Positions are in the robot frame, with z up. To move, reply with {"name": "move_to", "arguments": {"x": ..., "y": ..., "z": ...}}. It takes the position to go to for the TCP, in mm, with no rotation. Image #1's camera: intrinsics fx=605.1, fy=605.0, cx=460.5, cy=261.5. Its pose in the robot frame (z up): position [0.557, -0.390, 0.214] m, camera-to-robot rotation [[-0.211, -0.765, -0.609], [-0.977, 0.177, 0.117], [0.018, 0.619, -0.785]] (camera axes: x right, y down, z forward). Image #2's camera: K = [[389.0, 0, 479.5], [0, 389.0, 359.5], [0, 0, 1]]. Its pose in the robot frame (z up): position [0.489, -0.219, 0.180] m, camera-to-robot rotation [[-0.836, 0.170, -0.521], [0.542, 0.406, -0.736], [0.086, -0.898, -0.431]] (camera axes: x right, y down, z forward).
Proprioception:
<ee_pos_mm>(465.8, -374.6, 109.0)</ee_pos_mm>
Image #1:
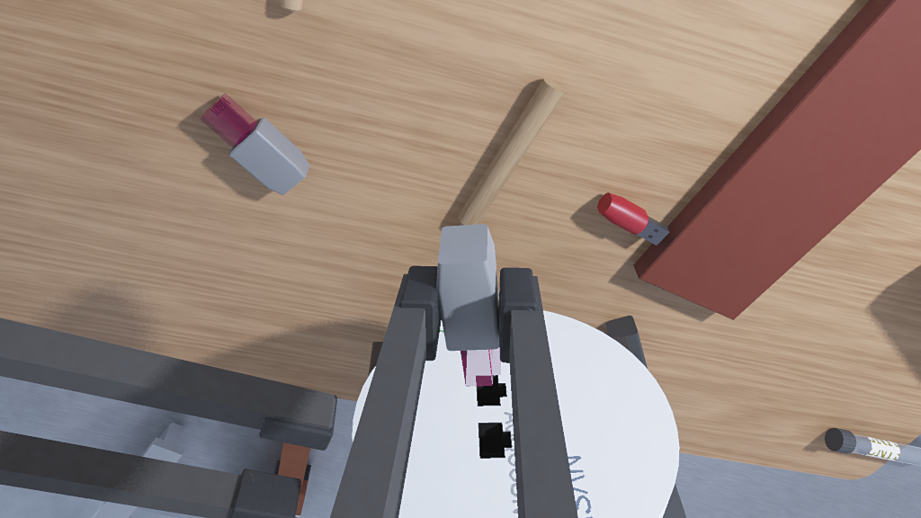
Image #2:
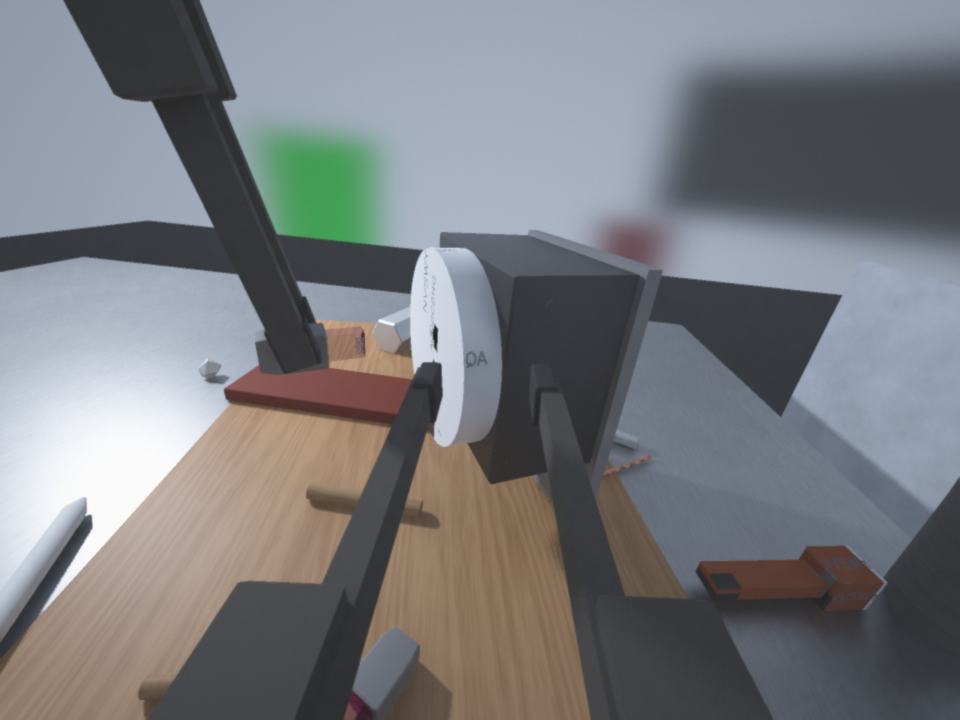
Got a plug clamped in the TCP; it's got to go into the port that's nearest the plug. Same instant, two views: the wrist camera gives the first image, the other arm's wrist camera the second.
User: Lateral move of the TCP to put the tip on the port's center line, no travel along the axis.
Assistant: {"name": "move_to", "arguments": {"x": 465.0, "y": -378.3, "z": 106.8}}
